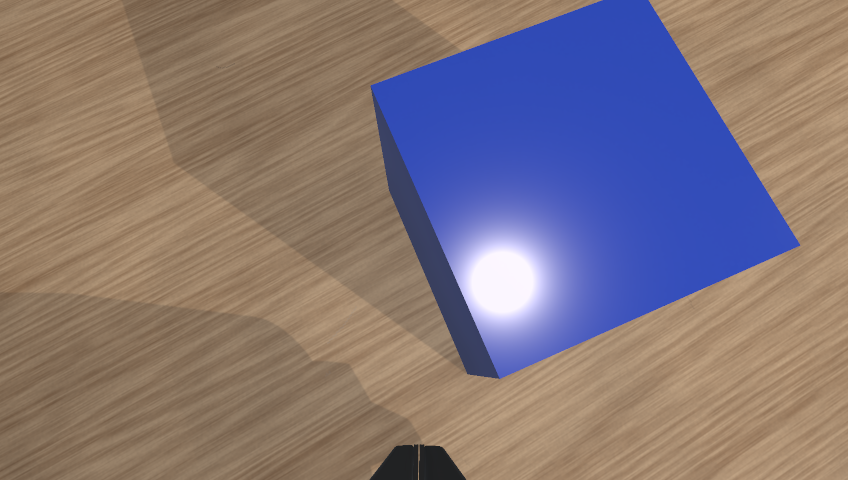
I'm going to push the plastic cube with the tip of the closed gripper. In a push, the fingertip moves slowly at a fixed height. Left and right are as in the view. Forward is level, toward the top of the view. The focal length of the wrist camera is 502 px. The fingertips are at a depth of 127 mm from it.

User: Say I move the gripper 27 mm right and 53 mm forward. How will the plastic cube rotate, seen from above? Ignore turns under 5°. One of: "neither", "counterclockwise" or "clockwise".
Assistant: counterclockwise
